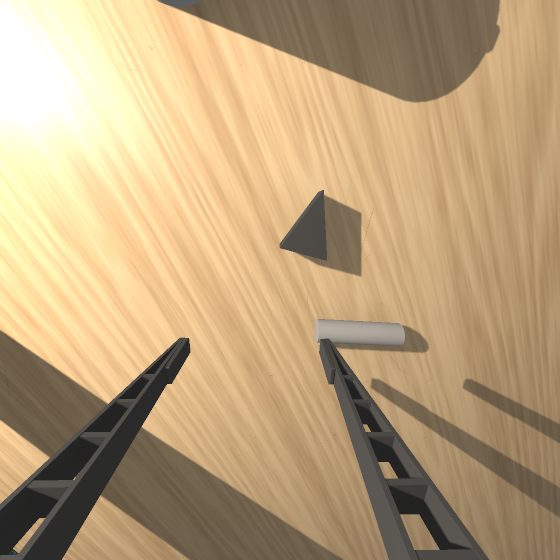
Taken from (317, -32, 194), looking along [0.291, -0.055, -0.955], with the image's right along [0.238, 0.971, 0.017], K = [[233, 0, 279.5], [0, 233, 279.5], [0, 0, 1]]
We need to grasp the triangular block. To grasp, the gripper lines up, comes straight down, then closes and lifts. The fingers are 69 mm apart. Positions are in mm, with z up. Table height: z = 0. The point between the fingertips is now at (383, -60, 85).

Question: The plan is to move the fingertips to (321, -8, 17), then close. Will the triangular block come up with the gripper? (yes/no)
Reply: yes

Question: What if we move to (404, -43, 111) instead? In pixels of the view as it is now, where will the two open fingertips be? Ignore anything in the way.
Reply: (223, 410) and (375, 410)

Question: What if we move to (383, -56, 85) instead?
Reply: (196, 343) and (325, 344)

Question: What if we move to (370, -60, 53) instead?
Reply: (200, 300) and (307, 302)
